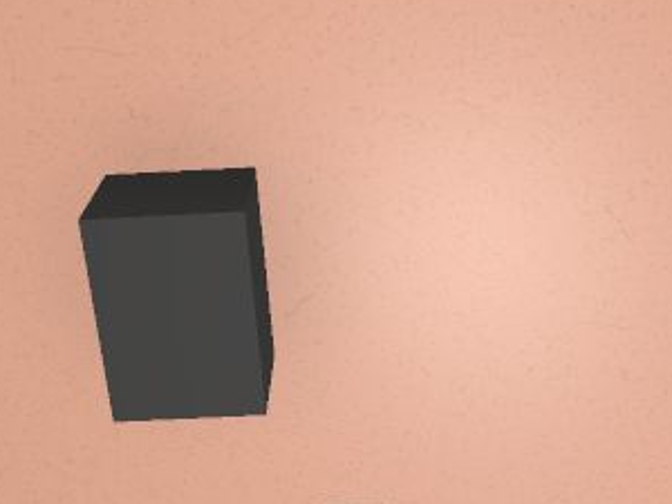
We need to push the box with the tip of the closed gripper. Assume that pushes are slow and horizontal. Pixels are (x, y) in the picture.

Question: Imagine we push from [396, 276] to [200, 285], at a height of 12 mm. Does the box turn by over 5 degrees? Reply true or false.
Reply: false
